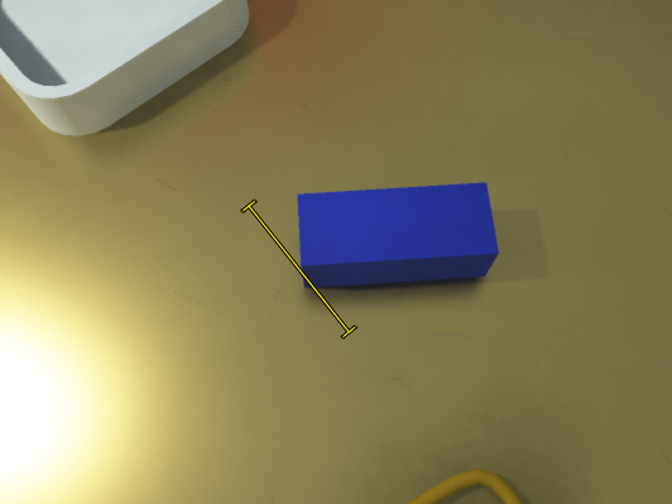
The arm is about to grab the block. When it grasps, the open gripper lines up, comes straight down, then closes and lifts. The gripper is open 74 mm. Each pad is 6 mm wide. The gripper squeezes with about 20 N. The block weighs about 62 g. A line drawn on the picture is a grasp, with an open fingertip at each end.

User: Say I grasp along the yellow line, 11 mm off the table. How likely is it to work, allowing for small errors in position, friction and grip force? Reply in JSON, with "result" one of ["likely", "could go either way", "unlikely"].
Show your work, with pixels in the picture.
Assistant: Open fingertips: (248, 206) and (348, 332)
Way in: clear.
The fingers overlap it by 14 mm from their tips.
They only catch its edge, so the first finger pushes it aside.
Answer: {"result": "unlikely"}
